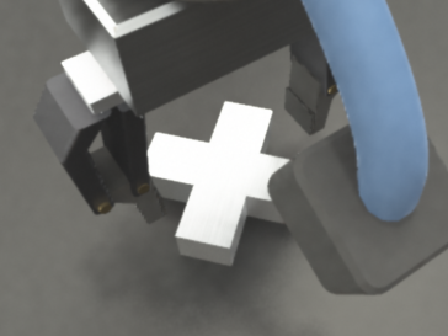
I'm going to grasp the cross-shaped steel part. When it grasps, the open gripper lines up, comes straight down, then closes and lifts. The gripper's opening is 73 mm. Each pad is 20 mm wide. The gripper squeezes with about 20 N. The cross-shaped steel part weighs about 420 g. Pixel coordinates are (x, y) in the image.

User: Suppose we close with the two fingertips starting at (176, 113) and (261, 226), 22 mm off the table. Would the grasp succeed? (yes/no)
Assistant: no
